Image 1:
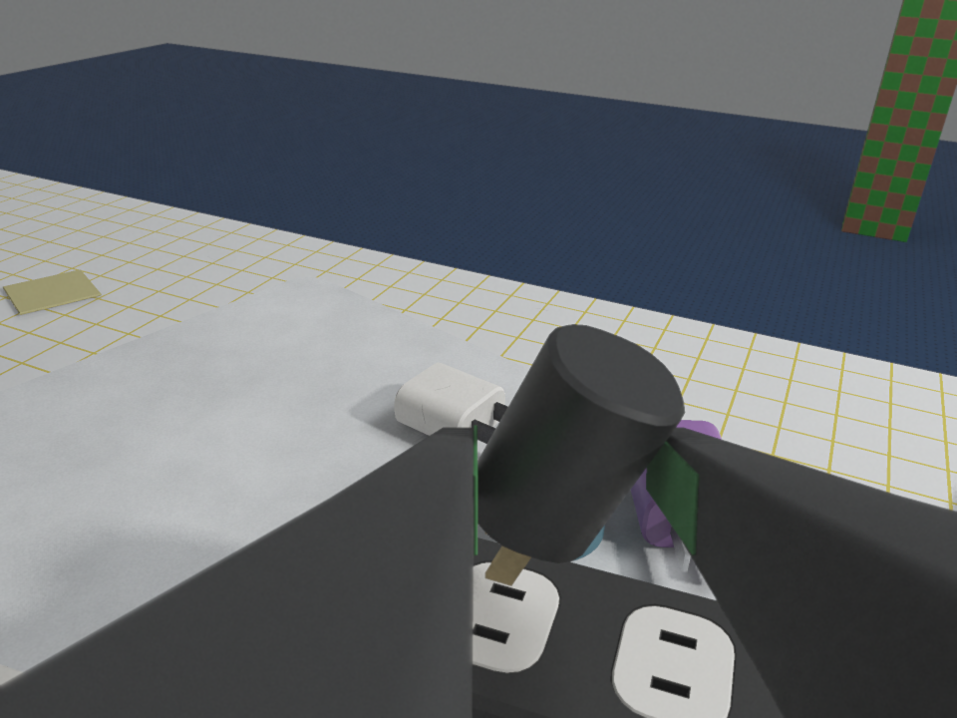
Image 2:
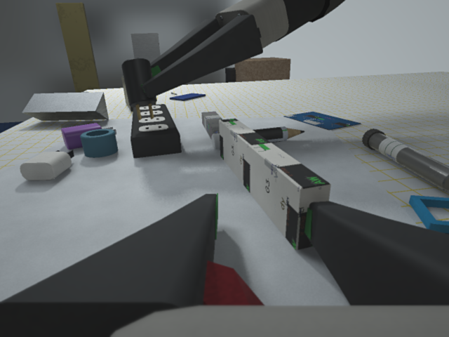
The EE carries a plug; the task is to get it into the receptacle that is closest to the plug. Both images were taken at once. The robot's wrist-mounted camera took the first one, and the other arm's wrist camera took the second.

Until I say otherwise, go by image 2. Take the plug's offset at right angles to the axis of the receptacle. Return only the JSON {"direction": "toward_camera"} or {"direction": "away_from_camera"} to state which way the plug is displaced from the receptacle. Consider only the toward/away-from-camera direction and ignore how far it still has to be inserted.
{"direction": "toward_camera"}
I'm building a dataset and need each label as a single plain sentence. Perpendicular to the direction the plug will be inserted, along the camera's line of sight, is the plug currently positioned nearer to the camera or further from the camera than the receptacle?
It is positioned nearer to the camera.
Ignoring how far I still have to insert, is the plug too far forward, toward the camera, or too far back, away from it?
It's too far forward.
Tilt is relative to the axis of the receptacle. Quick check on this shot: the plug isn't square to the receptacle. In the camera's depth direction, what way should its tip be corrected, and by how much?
Away from the camera, 22°
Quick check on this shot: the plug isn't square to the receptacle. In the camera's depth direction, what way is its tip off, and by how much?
Toward the camera, 22°
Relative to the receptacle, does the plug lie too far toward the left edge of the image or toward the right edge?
It lies too far toward the left edge.
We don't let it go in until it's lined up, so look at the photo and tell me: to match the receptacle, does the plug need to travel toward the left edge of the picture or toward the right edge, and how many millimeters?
Toward the right edge, 6 mm
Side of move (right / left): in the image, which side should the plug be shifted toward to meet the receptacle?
Right
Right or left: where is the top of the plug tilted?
left
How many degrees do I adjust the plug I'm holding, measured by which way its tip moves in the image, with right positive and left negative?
-3°
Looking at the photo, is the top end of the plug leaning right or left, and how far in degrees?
Left, 3°
